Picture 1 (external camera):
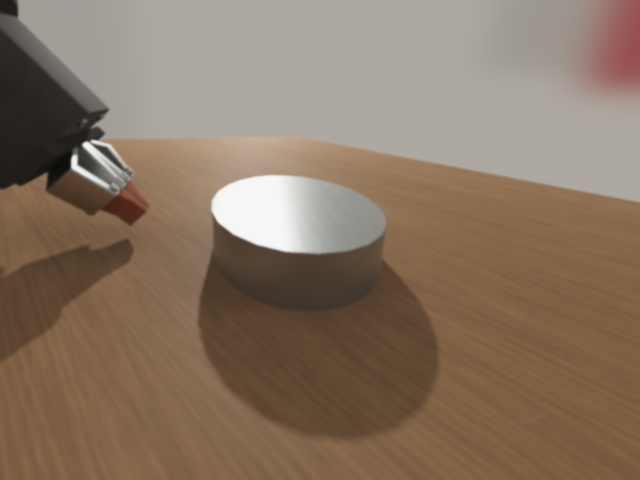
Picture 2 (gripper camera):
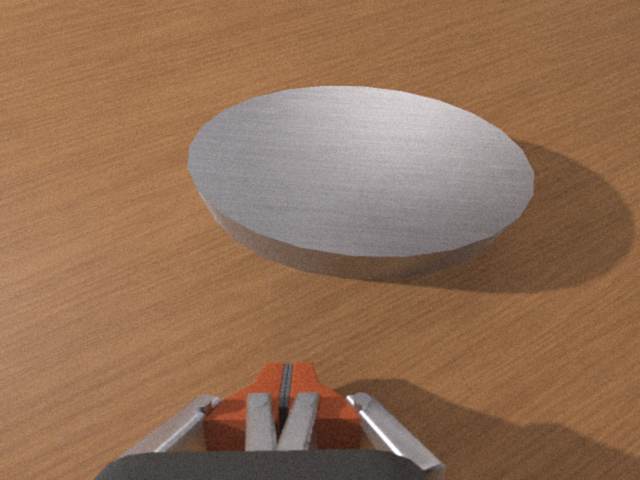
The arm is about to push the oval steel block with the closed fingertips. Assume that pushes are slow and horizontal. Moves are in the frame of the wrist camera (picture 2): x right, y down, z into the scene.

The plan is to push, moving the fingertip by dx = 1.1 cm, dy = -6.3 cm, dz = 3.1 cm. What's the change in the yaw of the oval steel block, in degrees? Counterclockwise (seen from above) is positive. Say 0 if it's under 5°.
-7
